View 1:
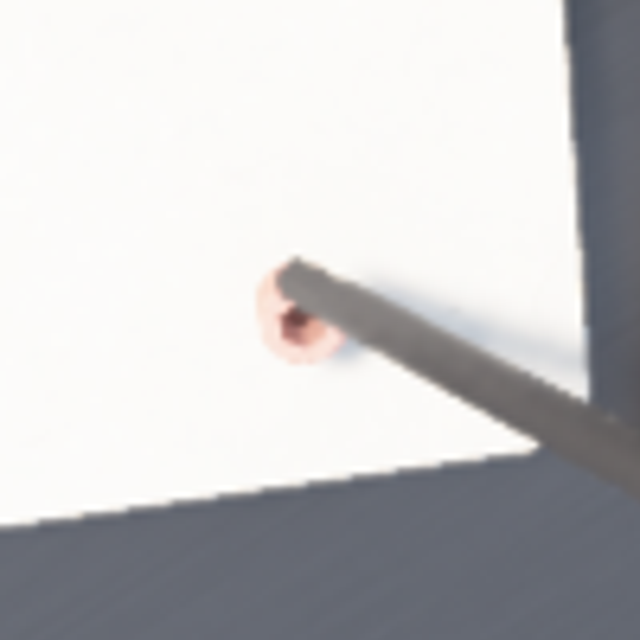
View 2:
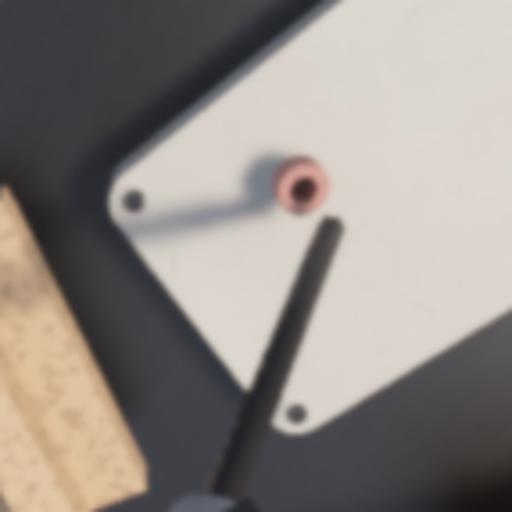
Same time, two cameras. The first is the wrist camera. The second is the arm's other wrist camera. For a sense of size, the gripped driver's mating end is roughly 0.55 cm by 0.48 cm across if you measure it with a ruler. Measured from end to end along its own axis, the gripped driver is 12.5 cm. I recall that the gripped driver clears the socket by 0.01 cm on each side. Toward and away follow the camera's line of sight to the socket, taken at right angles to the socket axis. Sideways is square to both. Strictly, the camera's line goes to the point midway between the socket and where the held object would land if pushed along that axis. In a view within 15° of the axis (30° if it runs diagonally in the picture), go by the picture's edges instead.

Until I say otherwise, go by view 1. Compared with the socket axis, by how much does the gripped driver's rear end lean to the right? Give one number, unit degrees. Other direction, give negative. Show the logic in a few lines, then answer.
Tip at (294, 279)
50 mm back along its center line: (563, 424)
If it were straight, that would be at (336, 477)
The difference has a component of 236.0 px to the right
At about 11.64 px/mm, that's 236.0 / 11.64 = 20.3 mm
Its rear end leans asin(20.3 / 50) = 24° that way, so its tip points to the left
Final answer: 24
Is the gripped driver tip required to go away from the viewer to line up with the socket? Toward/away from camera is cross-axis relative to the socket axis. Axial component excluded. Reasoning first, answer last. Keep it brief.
View 1: tip at (294, 279), socket at (303, 324)
View 2: tip at (331, 226), socket at (303, 190)
Let g be the gap along the axis, d the offset away from view 1's camera, and s the offset to the right in view 1
s ≈ 0.1 mm
In view 1 it looks -4.9 mm out along the axis: 0.36 g + 0.93 d = -4.9
In view 2 it looks 8.5 mm out along the axis: 0.3 g - 0.95 d + 0.13 s = 8.5
Solving: g = 5.2 mm, d = -7.3 mm
Final answer: yes
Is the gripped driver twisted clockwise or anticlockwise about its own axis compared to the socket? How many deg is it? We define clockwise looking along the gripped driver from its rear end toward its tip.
Unclear from this view: somewhere between 16 deg clockwise and 15 deg anticlockwise. A closer look or another angle would help.
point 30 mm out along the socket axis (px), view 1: (326, 434)
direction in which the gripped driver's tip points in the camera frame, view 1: [-0.57, -0.29, 0.76]
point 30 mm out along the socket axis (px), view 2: (331, 236)
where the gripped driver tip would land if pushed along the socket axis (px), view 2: (326, 218)
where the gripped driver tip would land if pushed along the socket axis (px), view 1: (291, 263)
